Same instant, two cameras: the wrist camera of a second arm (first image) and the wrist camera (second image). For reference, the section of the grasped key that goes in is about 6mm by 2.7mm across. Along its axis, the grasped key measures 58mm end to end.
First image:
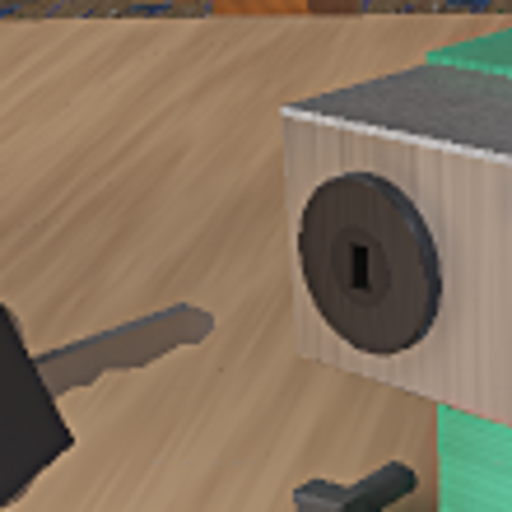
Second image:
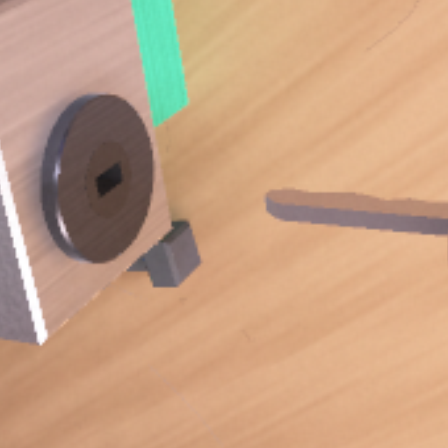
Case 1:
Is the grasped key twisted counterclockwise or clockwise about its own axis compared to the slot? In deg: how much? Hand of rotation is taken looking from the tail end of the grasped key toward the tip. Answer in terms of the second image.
Hard to tell from this view: somewhere between 3.0° clockwise and 24.0° counterclockwise. A closer look or another angle would help.
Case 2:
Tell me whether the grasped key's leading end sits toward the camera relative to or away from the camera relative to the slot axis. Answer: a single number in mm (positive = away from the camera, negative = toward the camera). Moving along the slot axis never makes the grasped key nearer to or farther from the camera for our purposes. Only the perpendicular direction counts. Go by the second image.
0
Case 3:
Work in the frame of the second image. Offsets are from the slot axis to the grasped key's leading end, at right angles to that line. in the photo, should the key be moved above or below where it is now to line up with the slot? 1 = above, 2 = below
1
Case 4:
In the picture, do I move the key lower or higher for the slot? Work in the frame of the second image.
Move it higher in the picture.
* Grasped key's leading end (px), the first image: [208, 319]
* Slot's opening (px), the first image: [360, 267]
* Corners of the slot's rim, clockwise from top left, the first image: [350, 242], [367, 247], [369, 292], [352, 287]
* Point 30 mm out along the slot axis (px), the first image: [199, 327]
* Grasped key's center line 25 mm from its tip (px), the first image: [58, 376]
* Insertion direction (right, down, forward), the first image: [0.72, -0.34, 0.60]
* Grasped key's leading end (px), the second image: [268, 201]
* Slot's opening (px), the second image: [109, 179]
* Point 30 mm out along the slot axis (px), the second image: [283, 195]
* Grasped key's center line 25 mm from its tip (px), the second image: [429, 215]
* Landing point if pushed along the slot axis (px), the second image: [110, 186]
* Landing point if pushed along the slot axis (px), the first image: [354, 265]
